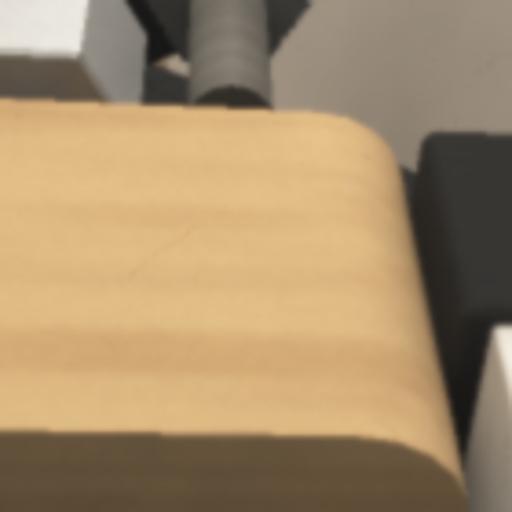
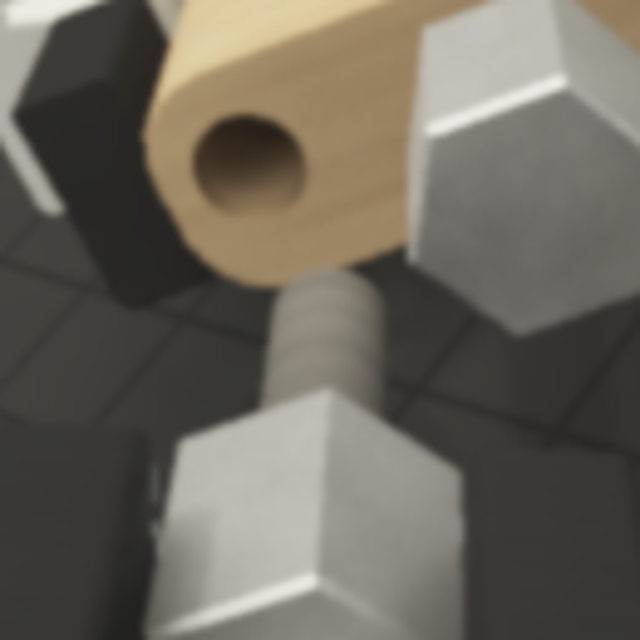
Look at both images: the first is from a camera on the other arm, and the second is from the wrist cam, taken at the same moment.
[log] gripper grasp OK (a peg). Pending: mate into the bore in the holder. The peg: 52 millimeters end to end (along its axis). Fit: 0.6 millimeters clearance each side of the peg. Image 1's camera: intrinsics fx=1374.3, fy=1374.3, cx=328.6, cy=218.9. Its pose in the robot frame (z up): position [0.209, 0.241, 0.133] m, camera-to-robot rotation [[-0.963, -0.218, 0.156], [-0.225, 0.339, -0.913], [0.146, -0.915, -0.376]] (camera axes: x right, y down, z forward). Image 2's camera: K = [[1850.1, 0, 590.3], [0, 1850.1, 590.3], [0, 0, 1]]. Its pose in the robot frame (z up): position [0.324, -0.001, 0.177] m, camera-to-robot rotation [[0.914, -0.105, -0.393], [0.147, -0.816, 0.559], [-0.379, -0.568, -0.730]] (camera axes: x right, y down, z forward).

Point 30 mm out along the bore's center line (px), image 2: (222, 321)
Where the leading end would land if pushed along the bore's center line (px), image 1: (234, 253)

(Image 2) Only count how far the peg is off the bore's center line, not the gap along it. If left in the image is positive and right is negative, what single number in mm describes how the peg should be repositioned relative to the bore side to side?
+9 mm
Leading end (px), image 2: (330, 320)

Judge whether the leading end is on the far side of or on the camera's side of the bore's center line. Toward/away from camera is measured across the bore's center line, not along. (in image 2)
Far side

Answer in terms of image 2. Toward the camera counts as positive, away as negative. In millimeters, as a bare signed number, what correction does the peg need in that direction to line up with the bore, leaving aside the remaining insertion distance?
2
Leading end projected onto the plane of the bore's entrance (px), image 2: (340, 201)
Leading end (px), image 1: (230, 122)
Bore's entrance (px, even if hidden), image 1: (306, 204)
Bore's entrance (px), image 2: (250, 168)
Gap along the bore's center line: 24 mm
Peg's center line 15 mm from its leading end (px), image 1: (229, 56)
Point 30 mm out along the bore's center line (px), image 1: (290, 49)
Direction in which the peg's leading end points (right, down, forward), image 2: [-0.08, -0.59, 0.80]
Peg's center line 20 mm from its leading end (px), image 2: (321, 445)
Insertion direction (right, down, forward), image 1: [0.07, 0.58, -0.81]

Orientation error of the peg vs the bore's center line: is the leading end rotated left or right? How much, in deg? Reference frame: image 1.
0°

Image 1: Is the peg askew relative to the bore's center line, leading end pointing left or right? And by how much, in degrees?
0°
